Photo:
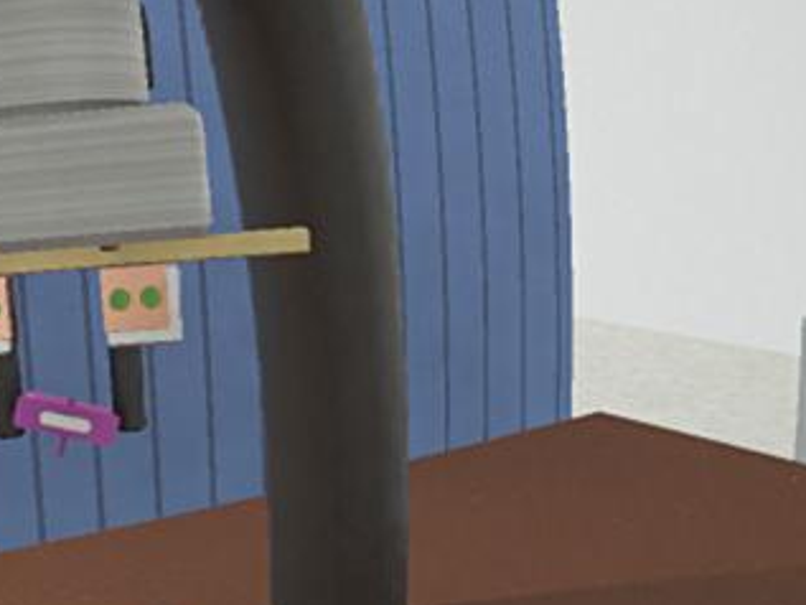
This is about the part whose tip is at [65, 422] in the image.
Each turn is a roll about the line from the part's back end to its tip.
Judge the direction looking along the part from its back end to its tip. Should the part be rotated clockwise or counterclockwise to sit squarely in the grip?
Clockwise
